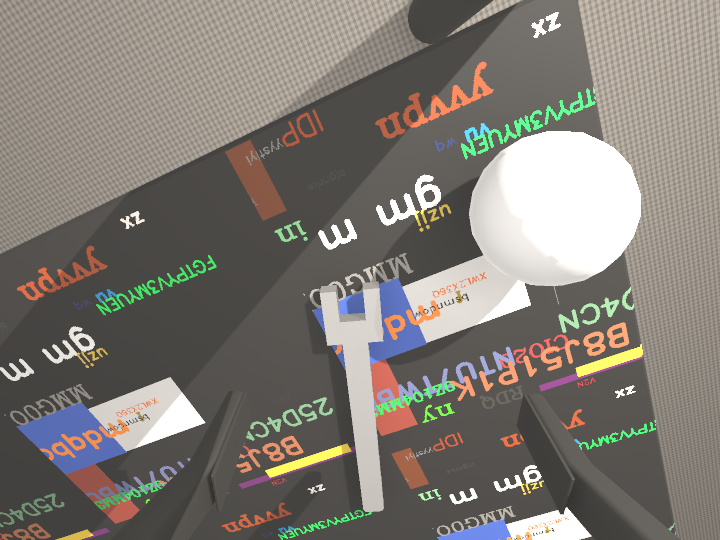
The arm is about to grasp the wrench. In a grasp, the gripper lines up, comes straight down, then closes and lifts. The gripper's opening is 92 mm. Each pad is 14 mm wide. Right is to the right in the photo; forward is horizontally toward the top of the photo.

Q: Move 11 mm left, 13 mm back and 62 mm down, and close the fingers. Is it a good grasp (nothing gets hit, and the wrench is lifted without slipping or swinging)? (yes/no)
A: no
